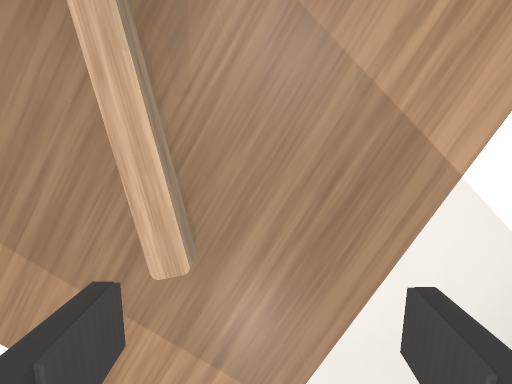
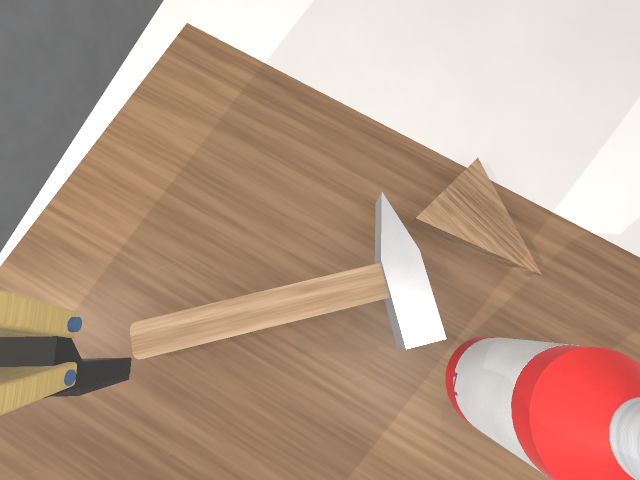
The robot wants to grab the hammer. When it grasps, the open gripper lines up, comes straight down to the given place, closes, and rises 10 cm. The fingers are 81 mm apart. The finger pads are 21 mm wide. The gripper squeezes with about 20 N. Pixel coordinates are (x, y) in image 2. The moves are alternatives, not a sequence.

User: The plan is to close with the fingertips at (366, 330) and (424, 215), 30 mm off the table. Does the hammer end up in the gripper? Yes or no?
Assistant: No

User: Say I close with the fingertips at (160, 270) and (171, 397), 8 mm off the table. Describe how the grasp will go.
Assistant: It swings in the fingers, since they grip too far from its center of mass.
